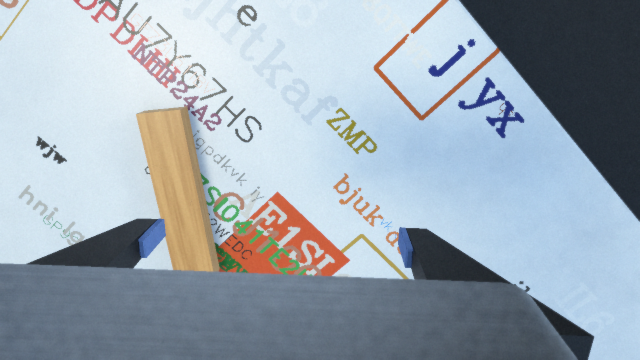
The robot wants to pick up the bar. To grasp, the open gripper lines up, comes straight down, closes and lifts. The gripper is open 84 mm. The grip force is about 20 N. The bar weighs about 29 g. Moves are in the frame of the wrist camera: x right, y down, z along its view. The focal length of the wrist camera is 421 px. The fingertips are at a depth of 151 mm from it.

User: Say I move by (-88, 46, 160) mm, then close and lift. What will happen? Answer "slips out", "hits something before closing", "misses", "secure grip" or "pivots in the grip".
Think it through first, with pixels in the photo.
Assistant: Open fingertips: (126, 265) and (239, 269)
Their height above the table: 7 mm
Way in: clear.
The fingers overlap it by 6 mm from their tips.
Width at the pads: 29 mm
Once gripped, the pads press on it head-on.
Weight: about 29 g
Center of mass: (181, 197), 55 mm horizontally from the middle of where it's gripped
The pads can hold that.
Answer: secure grip

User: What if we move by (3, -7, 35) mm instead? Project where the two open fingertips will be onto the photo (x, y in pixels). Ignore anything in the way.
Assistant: (200, 202) and (390, 208)

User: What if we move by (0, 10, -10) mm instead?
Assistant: (154, 258) and (404, 268)
